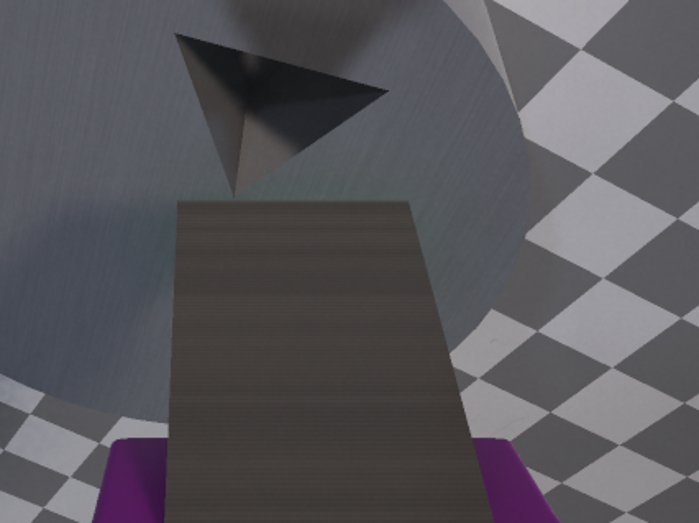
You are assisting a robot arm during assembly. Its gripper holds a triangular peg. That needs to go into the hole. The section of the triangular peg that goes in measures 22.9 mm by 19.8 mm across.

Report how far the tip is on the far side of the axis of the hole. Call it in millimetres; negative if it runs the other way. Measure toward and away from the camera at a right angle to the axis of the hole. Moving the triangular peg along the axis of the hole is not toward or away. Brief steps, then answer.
Tip at (289, 246), hole at (264, 110)
Gap along the axis ≈ 18.3 mm
Pushed straight in, it lands at (295, 135)
Its miss has a component of 21.5 px to the far side
Scale that way ≈ 6.55 px/mm
Offset = 21.5 / 6.55 = 3.3 mm
Final answer: +3.3

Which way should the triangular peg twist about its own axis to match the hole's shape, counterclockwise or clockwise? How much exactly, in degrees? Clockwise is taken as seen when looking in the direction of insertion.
Clockwise, 13 deg

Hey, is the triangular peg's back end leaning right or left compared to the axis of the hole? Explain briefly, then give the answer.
Tip at (289, 246)
20 mm back along its center line: (308, 429)
If it were straight, that would be at (279, 423)
The difference has a component of 29.4 px right
At about 12.04 px/mm, that's 29.4 / 12.04 = 2.4 mm
Its back end leans asin(2.4 / 20) = 7° that way, so its tip points left
Final answer: Right

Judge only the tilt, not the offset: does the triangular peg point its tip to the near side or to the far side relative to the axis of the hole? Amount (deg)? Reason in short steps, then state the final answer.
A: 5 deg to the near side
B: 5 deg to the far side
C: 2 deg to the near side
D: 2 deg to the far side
Tip at (289, 246)
20 mm back along its center line: (308, 429)
If it were straight, that would be at (279, 423)
The difference has a component of 4.6 px to the far side
At about 7.17 px/mm, that's 4.6 / 7.17 = 0.6 mm
Its back end leans asin(0.6 / 20) = 2° that way, so its tip points to the near side
Final answer: C
